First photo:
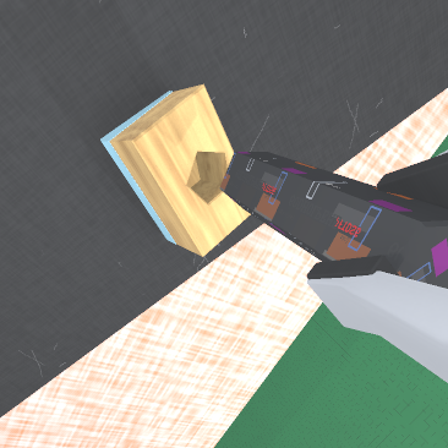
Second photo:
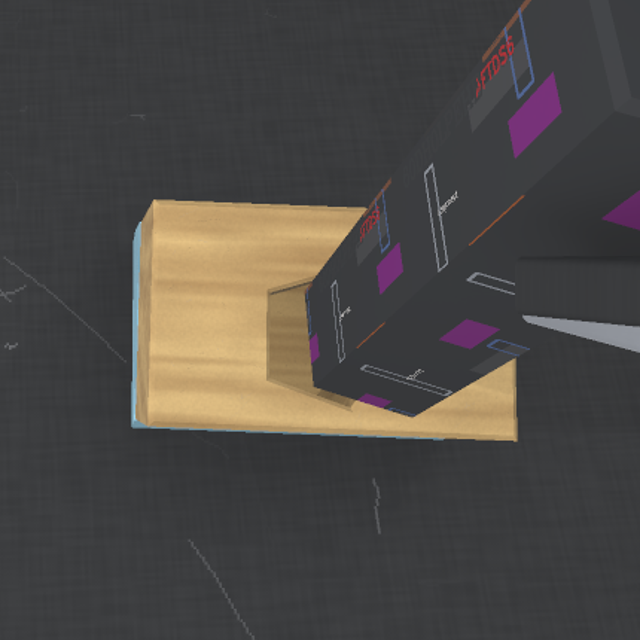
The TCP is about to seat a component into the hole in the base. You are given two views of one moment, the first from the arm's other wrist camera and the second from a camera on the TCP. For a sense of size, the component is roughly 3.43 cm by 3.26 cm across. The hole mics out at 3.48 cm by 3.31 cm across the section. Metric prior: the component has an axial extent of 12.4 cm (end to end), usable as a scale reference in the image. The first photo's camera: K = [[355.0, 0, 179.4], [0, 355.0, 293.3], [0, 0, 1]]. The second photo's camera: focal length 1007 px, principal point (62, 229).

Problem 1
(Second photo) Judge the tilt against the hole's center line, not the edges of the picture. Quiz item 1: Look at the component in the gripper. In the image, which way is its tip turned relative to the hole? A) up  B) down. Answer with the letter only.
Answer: B
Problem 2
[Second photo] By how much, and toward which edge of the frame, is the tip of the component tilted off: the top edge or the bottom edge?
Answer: 13° toward the bottom edge
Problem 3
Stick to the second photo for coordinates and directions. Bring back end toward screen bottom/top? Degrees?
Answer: Toward screen bottom, 13°
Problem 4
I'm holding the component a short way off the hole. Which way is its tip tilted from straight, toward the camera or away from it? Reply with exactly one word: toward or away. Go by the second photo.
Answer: toward
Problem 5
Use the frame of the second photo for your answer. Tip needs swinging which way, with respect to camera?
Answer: Away from the camera.
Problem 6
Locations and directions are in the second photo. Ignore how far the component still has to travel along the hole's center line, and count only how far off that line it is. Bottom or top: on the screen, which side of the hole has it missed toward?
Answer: bottom
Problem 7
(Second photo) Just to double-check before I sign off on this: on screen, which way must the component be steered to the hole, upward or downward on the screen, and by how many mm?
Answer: Upward, 1.9 mm
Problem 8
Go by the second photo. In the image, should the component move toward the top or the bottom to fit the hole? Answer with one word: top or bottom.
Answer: top
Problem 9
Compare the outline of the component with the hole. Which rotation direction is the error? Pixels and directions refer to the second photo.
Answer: Counterclockwise
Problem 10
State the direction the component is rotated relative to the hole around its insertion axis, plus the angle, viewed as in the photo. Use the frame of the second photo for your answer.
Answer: counterclockwise, 2°
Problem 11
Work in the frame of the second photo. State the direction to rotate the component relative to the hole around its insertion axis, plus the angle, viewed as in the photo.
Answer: clockwise, 2°
